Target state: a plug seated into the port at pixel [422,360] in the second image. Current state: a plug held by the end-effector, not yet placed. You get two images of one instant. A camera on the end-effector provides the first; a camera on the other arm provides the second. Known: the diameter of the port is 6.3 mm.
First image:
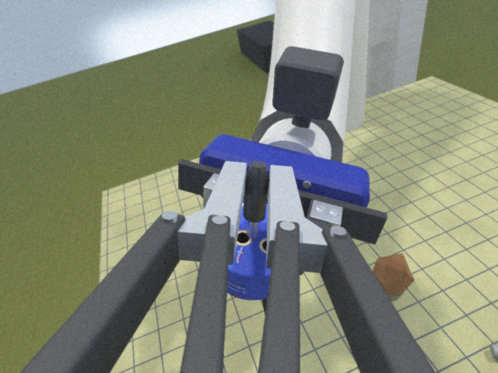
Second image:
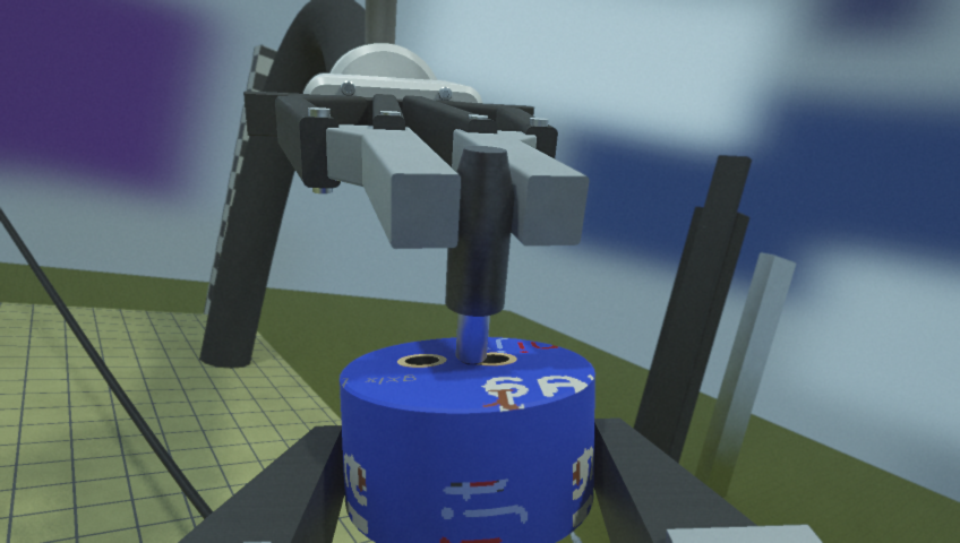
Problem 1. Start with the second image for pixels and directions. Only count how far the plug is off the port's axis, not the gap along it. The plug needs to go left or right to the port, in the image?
Left
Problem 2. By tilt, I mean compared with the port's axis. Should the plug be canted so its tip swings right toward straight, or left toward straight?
Right
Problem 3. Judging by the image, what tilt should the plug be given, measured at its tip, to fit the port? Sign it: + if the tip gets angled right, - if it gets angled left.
4°
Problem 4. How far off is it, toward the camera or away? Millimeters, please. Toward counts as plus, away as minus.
+2.7 mm
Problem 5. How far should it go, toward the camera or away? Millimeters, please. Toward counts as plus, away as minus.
-2.7 mm
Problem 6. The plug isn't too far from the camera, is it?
No, it isn't.
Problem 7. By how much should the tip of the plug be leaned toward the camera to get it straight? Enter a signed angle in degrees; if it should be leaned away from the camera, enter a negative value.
16°
